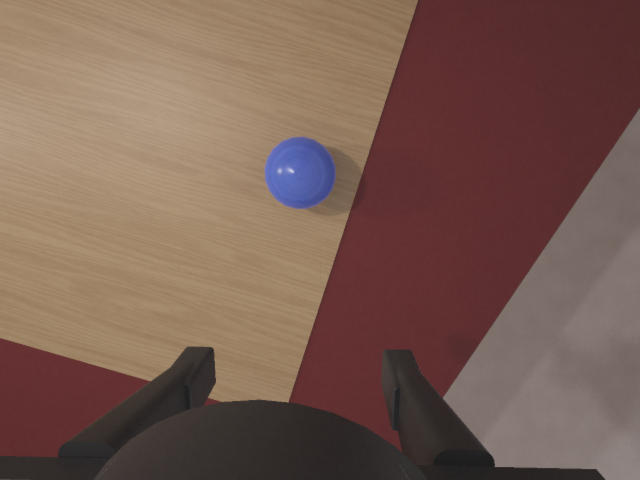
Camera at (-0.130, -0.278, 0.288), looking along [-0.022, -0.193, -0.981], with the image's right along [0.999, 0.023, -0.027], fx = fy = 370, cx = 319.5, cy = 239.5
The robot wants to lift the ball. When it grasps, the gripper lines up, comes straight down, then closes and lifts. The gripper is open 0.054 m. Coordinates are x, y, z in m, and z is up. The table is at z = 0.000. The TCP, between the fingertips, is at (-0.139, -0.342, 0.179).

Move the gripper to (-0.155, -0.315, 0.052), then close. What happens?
The fingers miss it, and close on air.

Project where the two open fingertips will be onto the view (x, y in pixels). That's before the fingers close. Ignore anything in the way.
(248, 224) and (331, 224)

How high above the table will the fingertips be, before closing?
0.052 m

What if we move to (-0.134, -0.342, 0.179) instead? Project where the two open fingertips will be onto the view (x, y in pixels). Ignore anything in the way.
(230, 366) and (396, 369)

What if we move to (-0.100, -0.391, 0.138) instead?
(329, 420) and (448, 422)
